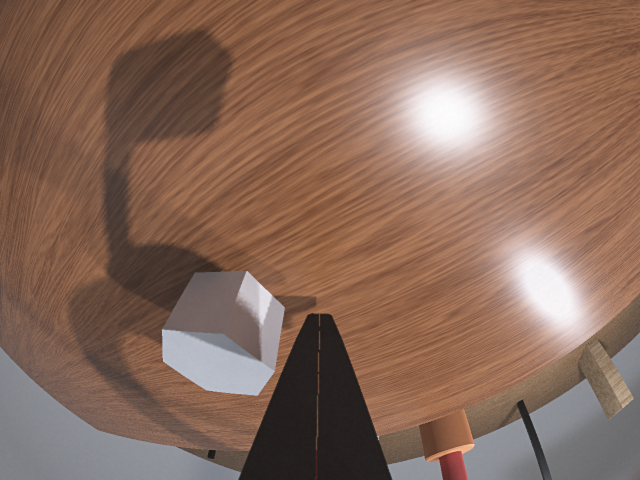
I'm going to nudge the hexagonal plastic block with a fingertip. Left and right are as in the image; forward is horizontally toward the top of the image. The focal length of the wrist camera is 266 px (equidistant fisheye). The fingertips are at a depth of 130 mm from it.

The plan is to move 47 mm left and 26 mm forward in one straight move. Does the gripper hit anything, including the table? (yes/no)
yes

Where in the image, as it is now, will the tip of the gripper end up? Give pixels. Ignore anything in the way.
[218, 274]

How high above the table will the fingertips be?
13 mm

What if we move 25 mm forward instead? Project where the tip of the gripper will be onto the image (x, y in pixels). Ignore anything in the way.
[319, 278]

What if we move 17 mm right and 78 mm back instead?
[343, 388]

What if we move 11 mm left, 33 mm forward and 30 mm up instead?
[287, 315]

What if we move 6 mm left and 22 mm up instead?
[304, 352]
